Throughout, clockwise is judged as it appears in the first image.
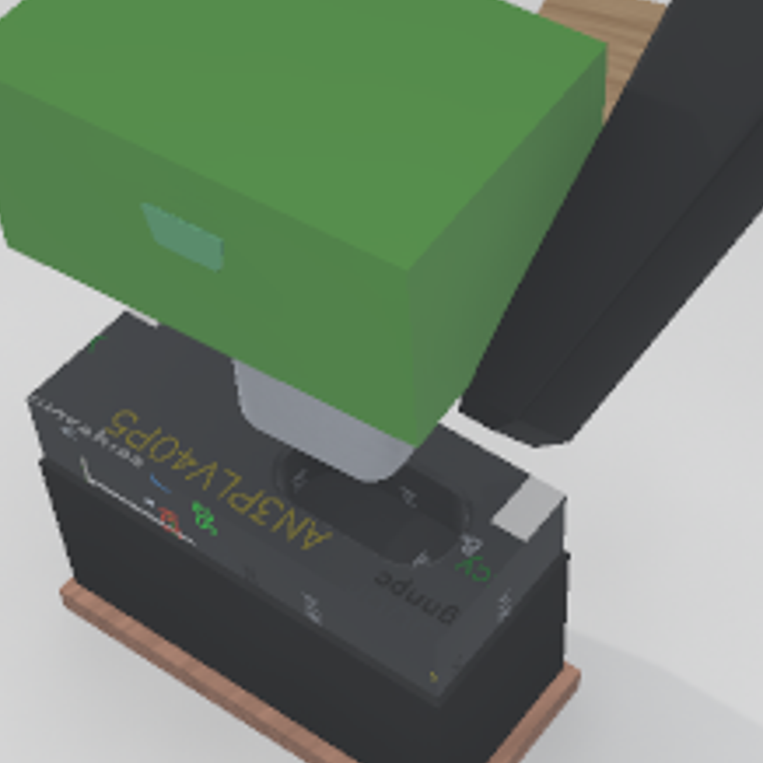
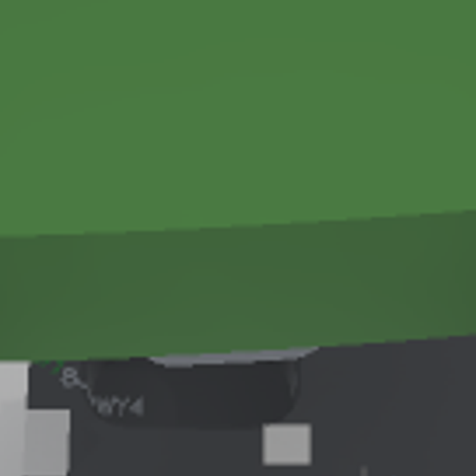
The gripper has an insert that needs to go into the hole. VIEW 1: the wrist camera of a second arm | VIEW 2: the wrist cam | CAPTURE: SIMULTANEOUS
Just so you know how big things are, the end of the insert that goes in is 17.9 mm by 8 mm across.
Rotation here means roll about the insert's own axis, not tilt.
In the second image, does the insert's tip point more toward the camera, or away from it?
away
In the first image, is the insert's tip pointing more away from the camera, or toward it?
away
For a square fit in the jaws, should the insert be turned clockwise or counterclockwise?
clockwise
